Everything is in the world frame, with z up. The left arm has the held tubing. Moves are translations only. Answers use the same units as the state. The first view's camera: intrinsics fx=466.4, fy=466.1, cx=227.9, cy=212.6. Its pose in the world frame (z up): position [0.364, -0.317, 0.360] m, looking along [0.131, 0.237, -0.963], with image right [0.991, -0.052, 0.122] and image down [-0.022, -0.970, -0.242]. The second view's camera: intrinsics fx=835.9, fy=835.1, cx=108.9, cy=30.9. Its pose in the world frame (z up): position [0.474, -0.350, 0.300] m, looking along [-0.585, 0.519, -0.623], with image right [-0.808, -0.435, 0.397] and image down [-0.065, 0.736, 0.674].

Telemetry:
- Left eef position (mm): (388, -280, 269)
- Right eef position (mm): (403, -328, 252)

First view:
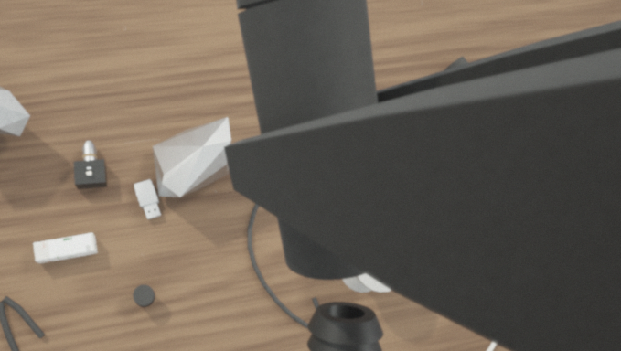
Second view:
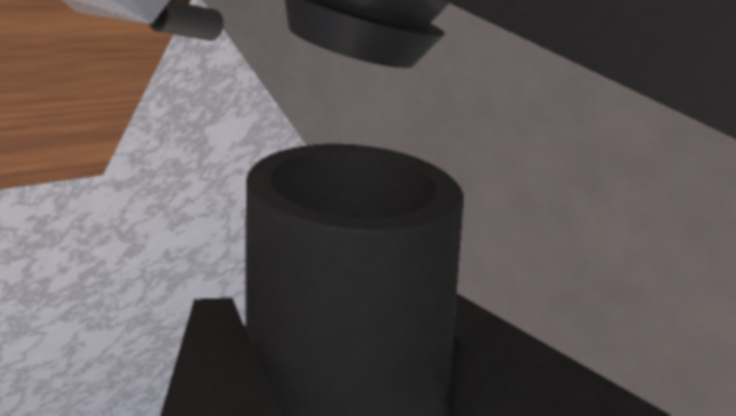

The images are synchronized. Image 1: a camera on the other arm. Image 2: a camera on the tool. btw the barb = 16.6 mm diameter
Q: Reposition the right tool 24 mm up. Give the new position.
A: (403, -328, 276)
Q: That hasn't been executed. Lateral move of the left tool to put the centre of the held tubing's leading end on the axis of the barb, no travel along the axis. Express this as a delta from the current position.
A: (3, 1, -3)
